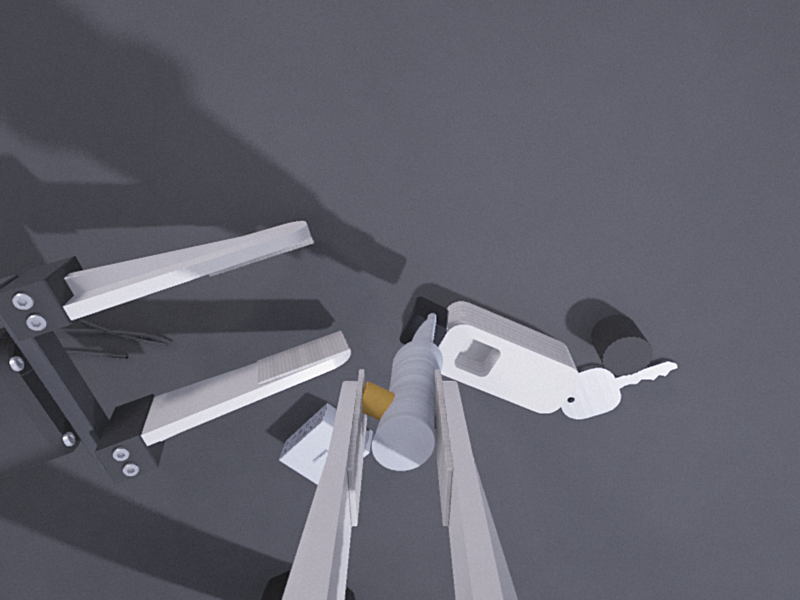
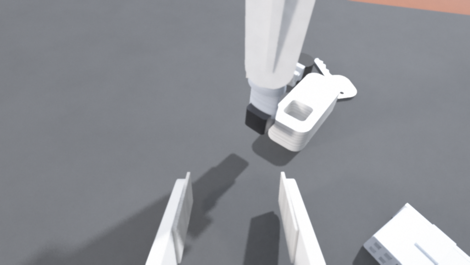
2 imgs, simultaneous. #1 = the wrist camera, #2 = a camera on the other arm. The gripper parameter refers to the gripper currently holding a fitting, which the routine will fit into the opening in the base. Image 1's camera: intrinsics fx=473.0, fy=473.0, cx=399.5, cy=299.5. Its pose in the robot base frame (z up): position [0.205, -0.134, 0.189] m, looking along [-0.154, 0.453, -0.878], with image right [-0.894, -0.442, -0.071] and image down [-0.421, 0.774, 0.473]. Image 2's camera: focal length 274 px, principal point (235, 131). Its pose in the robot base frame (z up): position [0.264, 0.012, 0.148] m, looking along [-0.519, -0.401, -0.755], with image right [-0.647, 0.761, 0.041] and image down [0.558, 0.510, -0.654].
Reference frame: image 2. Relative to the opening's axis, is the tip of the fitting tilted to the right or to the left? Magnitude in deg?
Left, 1°

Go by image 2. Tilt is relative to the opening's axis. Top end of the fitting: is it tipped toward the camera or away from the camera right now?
toward

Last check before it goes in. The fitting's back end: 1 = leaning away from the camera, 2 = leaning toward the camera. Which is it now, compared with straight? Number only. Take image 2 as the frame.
2

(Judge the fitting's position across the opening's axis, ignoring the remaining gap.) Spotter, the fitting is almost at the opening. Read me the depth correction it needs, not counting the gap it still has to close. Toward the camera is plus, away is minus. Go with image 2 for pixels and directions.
-22.7 mm

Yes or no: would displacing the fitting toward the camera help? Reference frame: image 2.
No

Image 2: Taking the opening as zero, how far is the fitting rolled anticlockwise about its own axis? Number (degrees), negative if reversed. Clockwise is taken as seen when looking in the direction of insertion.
-2

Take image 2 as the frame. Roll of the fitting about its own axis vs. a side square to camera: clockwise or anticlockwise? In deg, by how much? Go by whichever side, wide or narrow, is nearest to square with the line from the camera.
Clockwise, 28°

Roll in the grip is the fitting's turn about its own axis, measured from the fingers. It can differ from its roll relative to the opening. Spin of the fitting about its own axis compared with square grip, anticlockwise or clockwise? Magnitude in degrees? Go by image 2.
Clockwise, 25°
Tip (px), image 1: (426, 315)
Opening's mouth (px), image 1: (477, 358)
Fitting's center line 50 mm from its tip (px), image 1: (411, 397)
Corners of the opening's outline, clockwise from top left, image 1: (468, 336), (503, 351), (485, 379), (451, 365)
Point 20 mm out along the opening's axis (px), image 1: (480, 388)
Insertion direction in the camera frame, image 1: [0.07, -0.47, 0.88]
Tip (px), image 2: (259, 123)
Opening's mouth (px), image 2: (298, 110)
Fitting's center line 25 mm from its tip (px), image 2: (264, 94)
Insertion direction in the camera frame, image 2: [-0.04, 0.65, 0.76]
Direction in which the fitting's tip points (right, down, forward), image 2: [-0.04, 0.60, 0.80]
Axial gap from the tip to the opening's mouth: 0.34 cm
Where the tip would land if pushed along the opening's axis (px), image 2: (259, 126)
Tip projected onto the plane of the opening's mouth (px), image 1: (426, 311)
